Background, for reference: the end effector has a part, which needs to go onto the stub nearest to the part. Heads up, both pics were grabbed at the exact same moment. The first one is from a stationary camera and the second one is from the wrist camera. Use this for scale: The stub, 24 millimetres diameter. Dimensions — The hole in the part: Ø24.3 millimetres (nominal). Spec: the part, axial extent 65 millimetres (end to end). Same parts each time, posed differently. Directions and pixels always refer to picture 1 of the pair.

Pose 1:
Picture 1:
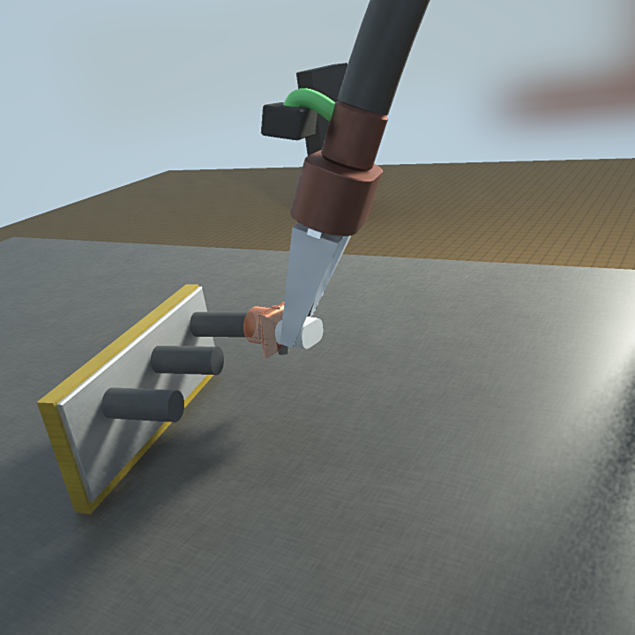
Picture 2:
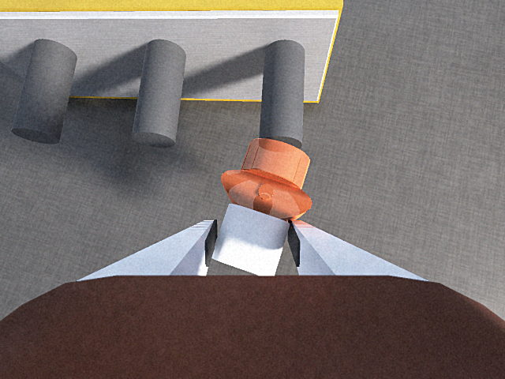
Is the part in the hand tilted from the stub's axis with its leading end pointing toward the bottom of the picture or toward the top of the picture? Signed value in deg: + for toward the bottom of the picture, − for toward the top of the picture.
-7
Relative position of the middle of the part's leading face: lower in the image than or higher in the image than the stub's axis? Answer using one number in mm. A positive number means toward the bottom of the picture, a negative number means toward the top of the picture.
0
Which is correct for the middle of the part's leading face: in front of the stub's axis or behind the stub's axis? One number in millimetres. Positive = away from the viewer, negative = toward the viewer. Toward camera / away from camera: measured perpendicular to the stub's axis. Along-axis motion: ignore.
0
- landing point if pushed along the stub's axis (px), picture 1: (250, 324)
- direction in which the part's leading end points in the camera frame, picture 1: [-0.84, -0.12, 0.53]

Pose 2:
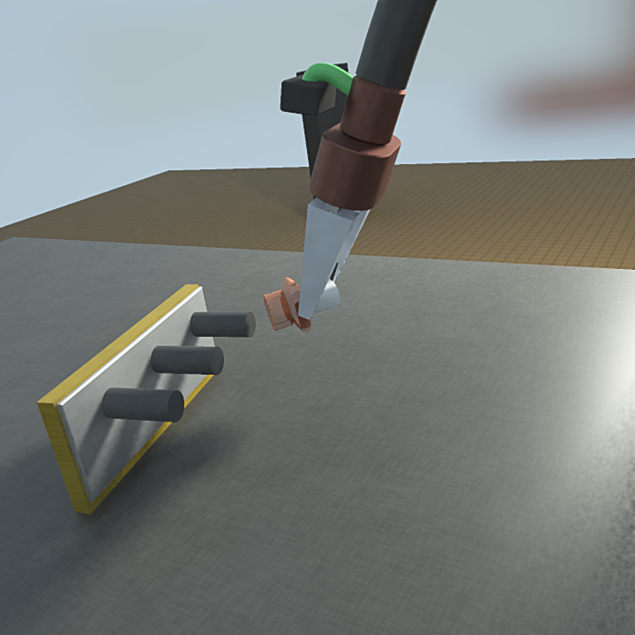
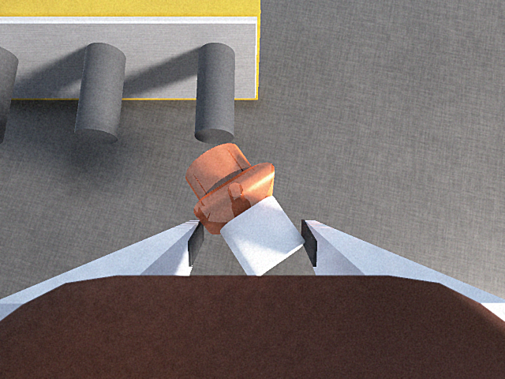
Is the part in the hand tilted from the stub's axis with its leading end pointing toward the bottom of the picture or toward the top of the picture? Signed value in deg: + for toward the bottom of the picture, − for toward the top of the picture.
18
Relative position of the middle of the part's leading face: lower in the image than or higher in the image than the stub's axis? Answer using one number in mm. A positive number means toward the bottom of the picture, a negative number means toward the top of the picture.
-10
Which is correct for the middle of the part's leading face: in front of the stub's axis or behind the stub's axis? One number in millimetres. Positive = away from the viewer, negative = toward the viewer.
-4
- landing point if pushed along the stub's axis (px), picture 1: (248, 313)
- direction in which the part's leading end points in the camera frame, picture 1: [-0.93, 0.31, -0.17]

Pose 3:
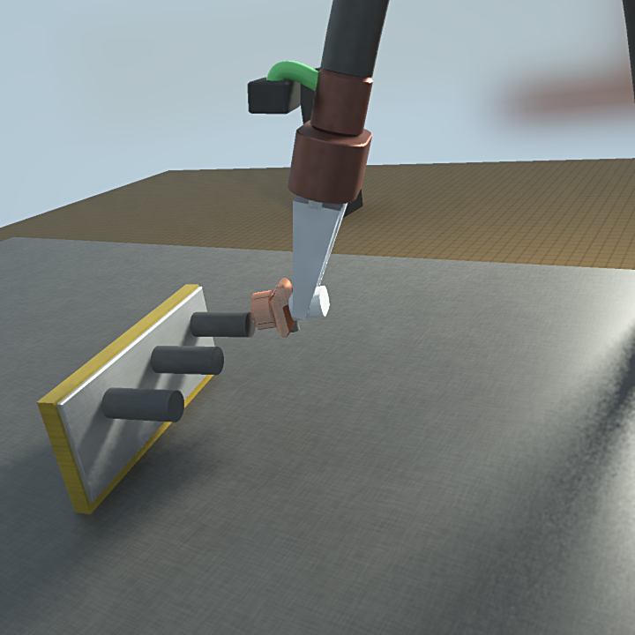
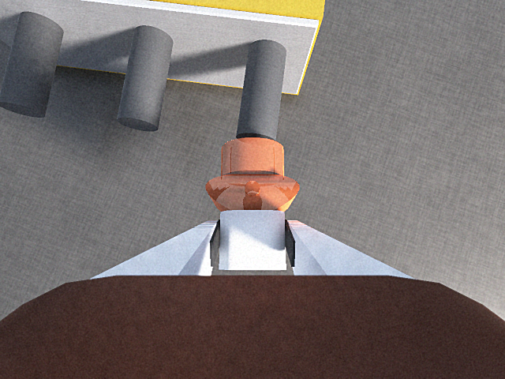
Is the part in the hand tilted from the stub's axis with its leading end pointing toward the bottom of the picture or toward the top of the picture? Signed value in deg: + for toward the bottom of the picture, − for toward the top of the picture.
8
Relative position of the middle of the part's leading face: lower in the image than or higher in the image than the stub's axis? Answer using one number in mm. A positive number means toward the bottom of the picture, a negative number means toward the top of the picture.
-12
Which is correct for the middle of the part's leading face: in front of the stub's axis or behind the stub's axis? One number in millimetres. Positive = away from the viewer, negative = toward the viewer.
-6
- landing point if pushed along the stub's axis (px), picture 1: (247, 311)
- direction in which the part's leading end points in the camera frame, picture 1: [-0.96, 0.15, 0.25]

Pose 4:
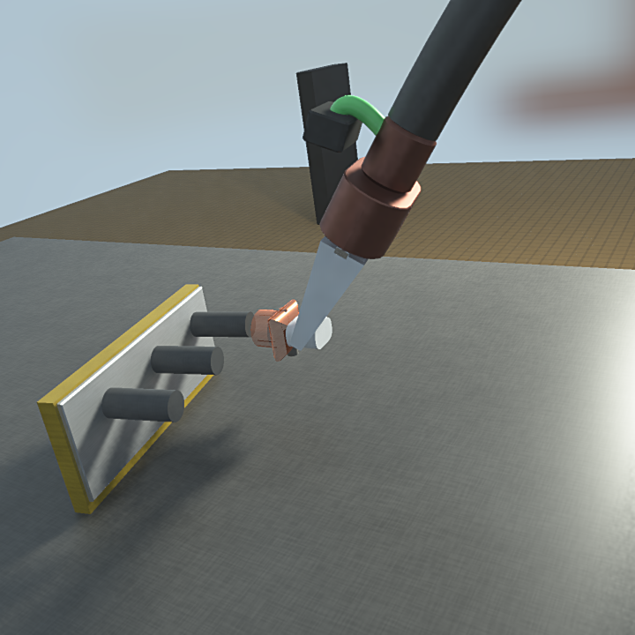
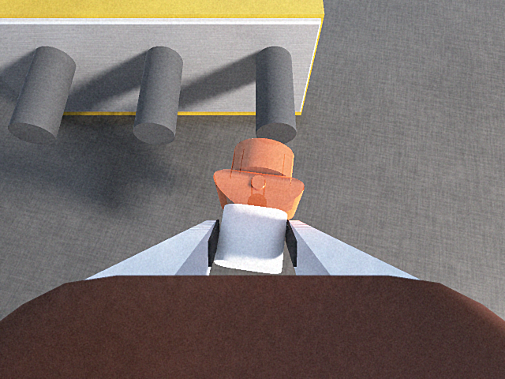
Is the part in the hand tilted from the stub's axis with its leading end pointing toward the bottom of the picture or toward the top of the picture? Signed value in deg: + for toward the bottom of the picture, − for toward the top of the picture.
-4
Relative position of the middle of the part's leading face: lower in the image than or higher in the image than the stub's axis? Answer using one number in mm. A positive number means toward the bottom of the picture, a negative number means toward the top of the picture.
3
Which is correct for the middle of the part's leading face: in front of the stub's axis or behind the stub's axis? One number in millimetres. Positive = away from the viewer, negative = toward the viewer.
-7
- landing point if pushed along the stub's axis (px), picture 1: (247, 327)
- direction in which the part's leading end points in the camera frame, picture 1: [-0.90, -0.06, 0.44]
